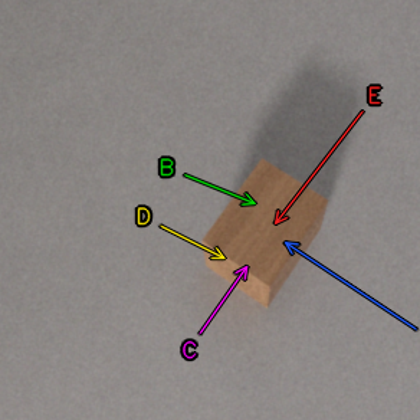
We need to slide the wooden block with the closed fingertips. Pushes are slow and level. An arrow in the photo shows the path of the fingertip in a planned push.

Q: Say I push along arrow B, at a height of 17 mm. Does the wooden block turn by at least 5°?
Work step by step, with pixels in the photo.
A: The push goes from (184, 174) to (254, 203).
In the photo, it goes mostly right.
The center of mass is at (264, 234).
The push's line passes above the center of mass.
Pushing right, above the center of mass, turns it clockwise.
Answer: Yes.
